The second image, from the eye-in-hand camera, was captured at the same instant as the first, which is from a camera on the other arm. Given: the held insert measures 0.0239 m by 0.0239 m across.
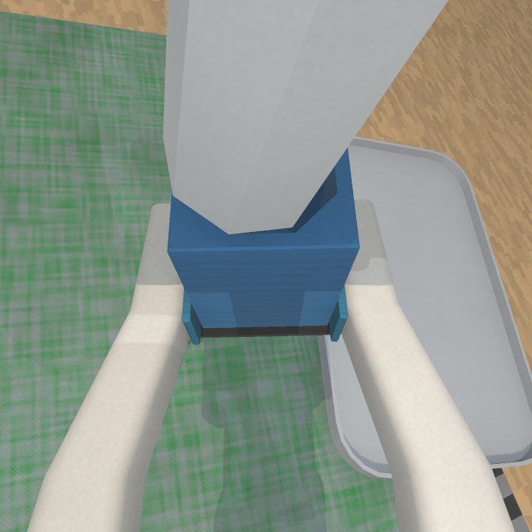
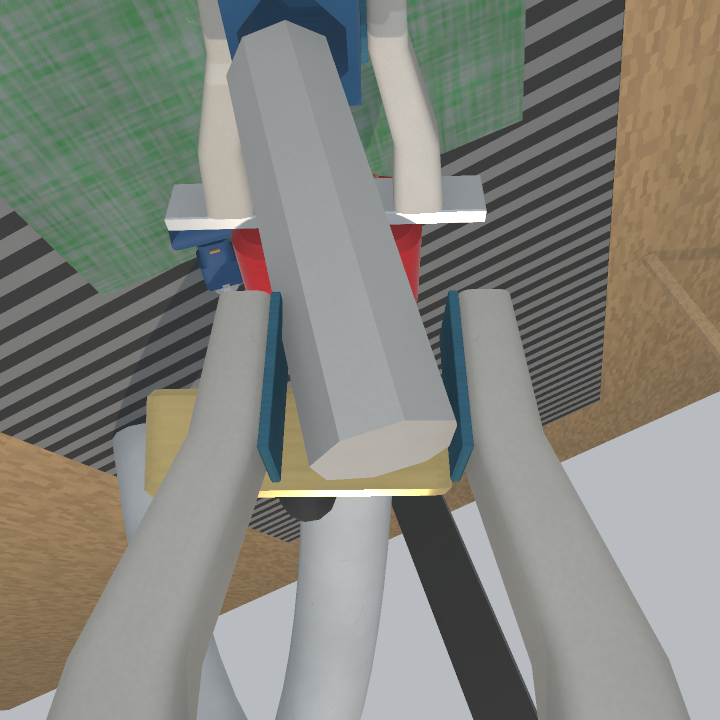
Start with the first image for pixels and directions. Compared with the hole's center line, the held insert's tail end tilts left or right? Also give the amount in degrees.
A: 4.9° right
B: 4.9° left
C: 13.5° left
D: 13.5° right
D
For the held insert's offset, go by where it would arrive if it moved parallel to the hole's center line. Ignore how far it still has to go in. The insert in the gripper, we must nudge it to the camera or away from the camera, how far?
Away from the camera, 2.1 mm.
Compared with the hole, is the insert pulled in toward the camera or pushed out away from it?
Pulled in
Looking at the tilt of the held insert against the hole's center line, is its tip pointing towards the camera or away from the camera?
Away
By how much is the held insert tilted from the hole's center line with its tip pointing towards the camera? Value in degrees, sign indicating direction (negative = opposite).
-4.7
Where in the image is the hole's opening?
[261, 169]
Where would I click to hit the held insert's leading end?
[245, 161]
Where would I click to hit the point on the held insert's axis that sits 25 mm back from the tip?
[290, 29]
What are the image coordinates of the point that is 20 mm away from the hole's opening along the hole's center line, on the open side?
[259, 73]
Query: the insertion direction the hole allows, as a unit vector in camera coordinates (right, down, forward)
[0.00, 0.41, 0.91]
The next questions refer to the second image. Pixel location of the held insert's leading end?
[282, 74]
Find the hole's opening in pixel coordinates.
[294, 51]
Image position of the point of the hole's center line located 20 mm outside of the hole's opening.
[288, 107]
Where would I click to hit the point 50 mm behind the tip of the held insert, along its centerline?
[329, 243]
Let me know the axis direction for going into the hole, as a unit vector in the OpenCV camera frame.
[0.00, -0.86, 0.51]
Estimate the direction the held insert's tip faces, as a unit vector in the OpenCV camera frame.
[-0.24, -0.86, 0.44]
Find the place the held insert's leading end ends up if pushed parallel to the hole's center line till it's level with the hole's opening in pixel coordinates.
[284, 61]
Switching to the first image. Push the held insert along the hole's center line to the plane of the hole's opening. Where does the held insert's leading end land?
[246, 180]
